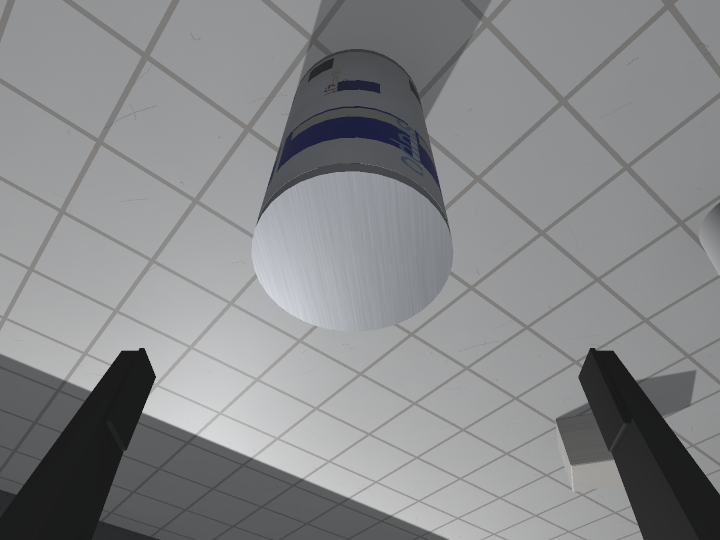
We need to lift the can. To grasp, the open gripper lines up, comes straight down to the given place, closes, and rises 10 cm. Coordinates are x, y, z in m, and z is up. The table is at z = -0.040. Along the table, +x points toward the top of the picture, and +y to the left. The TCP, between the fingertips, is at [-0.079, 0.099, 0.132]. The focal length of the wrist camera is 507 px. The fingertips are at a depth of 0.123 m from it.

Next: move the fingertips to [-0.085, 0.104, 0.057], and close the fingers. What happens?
It's held firmly, and lifts cleanly.

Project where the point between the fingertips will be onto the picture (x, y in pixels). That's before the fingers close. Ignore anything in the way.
[352, 215]
